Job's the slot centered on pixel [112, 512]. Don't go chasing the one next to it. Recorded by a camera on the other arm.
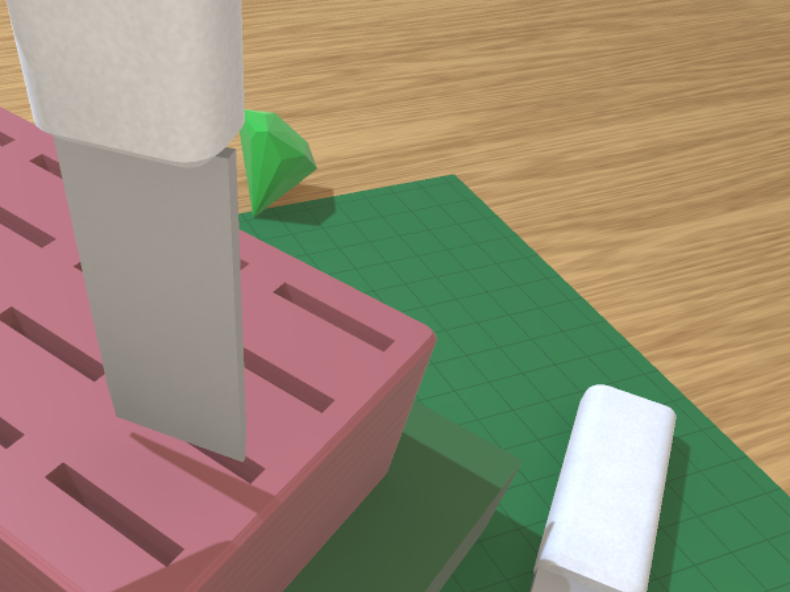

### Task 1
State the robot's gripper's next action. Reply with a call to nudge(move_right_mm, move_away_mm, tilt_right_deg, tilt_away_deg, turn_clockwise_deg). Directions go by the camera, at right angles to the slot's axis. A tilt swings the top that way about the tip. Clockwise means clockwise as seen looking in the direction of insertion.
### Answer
nudge(-9.9, -12.1, 8, 2, 11)

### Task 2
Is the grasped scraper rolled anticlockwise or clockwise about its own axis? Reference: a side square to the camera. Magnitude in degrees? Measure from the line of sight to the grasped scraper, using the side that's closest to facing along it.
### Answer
Clockwise, 33.8°

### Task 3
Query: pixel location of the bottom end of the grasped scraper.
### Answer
[179, 436]

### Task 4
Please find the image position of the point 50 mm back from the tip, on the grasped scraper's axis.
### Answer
[143, 163]

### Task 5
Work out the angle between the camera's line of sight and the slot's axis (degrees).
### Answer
36.5°

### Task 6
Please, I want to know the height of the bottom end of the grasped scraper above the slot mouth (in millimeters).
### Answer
4.6 mm

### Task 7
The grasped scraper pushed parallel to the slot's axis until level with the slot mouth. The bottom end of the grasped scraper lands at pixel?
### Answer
[177, 455]

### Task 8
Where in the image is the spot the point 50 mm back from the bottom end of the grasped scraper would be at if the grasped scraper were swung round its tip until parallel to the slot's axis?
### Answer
[203, 153]
